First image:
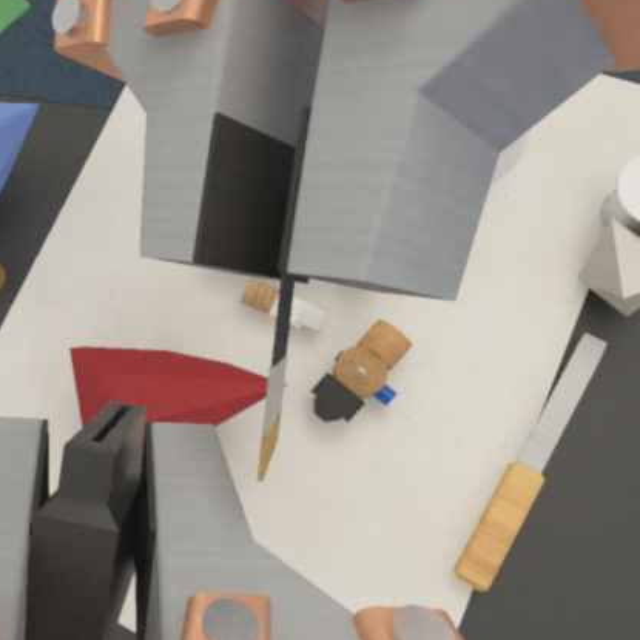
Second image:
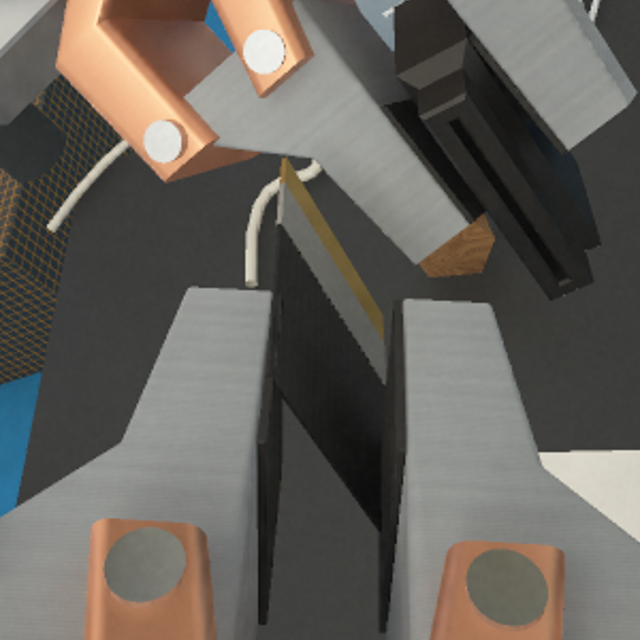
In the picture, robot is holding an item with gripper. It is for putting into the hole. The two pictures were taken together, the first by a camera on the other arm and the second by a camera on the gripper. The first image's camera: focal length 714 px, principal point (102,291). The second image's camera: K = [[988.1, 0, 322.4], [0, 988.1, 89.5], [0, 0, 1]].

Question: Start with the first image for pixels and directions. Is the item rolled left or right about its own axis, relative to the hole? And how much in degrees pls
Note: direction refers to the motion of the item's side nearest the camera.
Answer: 7° left
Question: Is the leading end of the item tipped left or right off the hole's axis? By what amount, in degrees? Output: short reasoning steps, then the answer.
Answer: Leading end at (269,457)
10 mm back along its center line: (280,359)
If it were straight, that would be at (283,359)
The difference has a component of 3.5 px left
At about 10.15 px/mm, that's 3.5 / 10.15 = 0.3 mm
Its rear end leans asin(0.3 / 10) = 2° that way, so its leading end points right
Final answer: 2° right
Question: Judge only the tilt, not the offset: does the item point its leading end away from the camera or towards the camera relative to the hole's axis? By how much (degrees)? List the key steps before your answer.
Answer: Leading end at (269,457)
10 mm back along its center line: (280,359)
If it were straight, that would be at (283,359)
The difference has a component of 0.2 px away from the camera
At about 1.34 px/mm, that's 0.2 / 1.34 = 0.1 mm
Its rear end leans asin(0.1 / 10) = 1° that way, so its leading end points towards the camera
Final answer: 1° towards
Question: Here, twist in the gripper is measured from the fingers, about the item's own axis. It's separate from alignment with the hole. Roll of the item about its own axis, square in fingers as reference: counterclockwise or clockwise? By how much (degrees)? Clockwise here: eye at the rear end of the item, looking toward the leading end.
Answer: 27° counterclockwise
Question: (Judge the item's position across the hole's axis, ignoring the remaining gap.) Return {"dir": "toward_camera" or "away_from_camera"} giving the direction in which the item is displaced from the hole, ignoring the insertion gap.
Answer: {"dir": "toward_camera"}
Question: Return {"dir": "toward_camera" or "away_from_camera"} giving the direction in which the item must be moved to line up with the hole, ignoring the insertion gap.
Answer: {"dir": "away_from_camera"}
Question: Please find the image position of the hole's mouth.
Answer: (112,420)
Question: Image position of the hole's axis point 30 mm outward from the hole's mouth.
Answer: (150,157)
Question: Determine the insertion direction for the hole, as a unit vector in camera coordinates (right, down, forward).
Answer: [-0.14, 0.99, 0.02]
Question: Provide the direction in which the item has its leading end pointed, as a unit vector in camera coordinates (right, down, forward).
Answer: [-0.11, 0.99, 0.00]
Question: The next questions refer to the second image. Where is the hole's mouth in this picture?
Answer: (511,206)
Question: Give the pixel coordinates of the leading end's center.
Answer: (334,240)
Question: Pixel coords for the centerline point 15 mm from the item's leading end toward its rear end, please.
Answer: (334,351)
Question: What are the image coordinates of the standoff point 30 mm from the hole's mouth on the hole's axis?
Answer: (560,465)
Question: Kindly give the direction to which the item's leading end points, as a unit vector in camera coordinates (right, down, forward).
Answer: [0.01, -0.51, 0.86]
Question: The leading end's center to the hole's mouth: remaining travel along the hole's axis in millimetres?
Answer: 0.2 mm
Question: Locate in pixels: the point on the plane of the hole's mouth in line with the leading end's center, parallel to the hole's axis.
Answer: (334,239)
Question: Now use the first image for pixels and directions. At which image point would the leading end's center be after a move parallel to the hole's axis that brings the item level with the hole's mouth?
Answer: (268,459)
